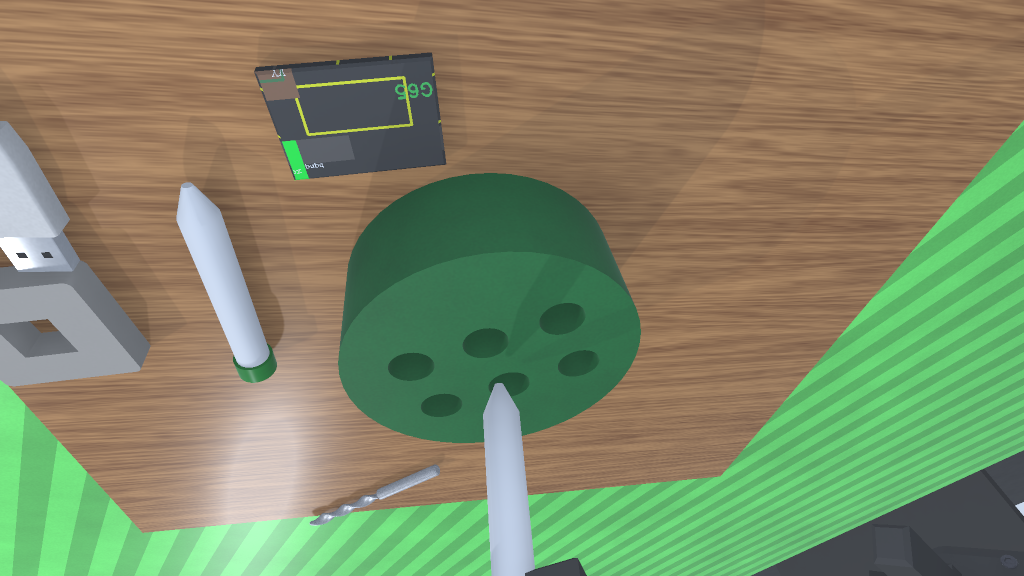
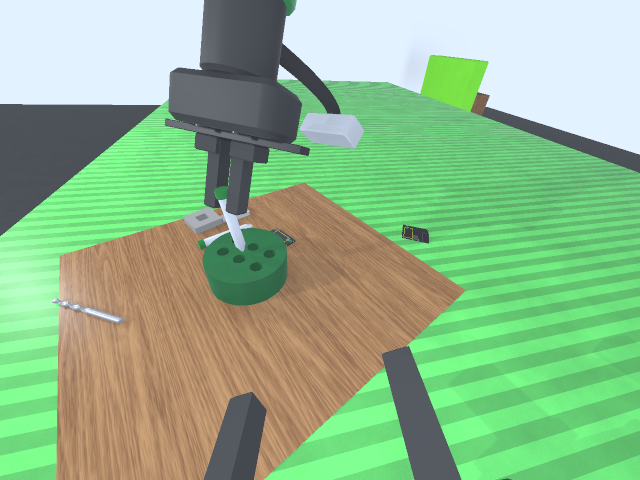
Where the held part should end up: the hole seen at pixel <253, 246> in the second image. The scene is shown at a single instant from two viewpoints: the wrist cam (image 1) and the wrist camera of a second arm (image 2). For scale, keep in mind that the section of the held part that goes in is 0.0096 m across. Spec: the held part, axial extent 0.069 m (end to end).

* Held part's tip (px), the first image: (498,384)
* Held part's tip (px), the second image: (242,250)

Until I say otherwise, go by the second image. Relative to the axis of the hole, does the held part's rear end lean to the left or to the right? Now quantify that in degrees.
7 deg left
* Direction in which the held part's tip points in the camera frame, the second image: [0.07, 0.78, 0.62]
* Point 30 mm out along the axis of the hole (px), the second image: (249,223)
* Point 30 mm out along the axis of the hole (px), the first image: (501,448)
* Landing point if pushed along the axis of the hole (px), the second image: (243,253)
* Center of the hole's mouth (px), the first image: (485,343)

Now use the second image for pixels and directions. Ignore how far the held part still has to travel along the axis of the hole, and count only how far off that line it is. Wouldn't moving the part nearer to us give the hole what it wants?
No
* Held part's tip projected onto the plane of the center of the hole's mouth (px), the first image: (496,372)
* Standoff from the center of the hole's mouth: 4 mm
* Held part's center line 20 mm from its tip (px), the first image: (504,456)

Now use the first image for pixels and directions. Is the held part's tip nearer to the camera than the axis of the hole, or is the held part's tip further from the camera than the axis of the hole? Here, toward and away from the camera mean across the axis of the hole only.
Further

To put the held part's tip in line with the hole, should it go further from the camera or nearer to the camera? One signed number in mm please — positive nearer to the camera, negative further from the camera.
13
